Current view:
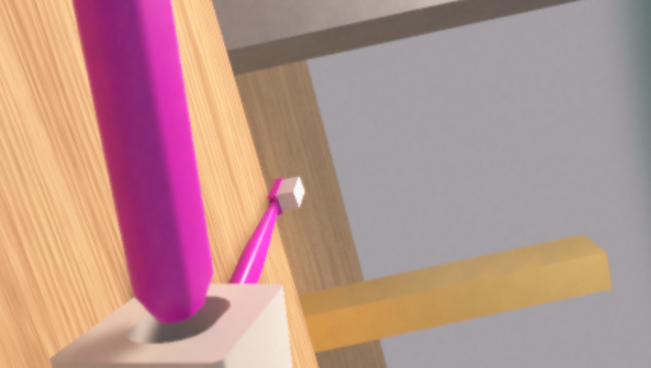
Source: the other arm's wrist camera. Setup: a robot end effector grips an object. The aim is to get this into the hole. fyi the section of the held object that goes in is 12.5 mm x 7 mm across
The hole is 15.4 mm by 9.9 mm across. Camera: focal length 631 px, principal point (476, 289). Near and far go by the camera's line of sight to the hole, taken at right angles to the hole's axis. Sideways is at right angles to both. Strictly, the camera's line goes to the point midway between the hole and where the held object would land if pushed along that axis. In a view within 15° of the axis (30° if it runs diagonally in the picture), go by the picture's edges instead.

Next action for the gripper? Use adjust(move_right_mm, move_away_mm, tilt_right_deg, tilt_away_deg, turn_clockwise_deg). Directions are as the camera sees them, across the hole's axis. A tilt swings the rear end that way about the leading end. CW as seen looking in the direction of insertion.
adjust(0.0, 0.0, 0, 0, 0)
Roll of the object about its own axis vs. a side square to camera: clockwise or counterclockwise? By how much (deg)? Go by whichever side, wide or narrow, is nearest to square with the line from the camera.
clockwise, 27°
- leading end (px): (180, 311)
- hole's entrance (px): (181, 317)
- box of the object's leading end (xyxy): [156, 300, 203, 323]
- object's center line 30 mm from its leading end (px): (135, 61)
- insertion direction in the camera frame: [0.00, 0.93, 0.35]
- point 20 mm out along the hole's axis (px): (153, 160)
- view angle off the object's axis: 69°
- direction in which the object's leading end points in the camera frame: [0.00, 0.93, 0.35]
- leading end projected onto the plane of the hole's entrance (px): (181, 317)
